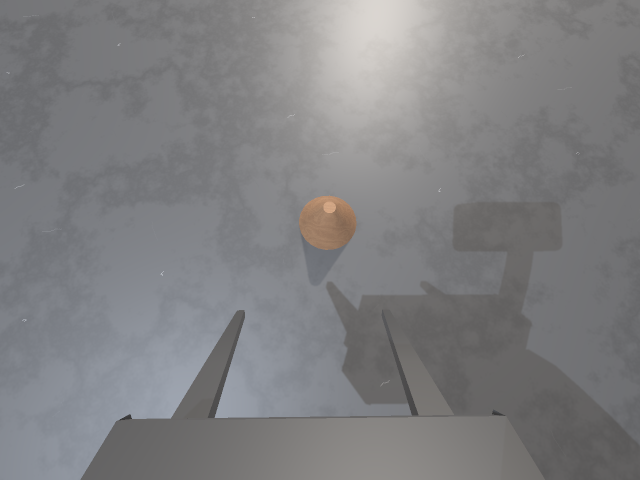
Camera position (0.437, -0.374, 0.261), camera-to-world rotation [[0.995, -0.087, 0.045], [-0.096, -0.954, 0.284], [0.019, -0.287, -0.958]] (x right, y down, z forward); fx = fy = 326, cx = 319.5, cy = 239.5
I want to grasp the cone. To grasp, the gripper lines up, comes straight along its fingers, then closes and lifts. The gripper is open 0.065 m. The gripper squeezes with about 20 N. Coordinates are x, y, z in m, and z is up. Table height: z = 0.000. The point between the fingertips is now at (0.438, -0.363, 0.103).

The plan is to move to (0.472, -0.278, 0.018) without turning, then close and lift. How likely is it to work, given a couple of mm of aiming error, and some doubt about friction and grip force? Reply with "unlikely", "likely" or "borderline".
borderline

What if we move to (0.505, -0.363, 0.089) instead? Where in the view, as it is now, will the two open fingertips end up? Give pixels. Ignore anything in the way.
(379, 302) and (501, 301)

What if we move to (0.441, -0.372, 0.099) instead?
(255, 333) and (390, 332)

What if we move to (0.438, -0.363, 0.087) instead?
(251, 315) and (375, 314)

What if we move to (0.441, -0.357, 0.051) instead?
(266, 308) and (369, 308)
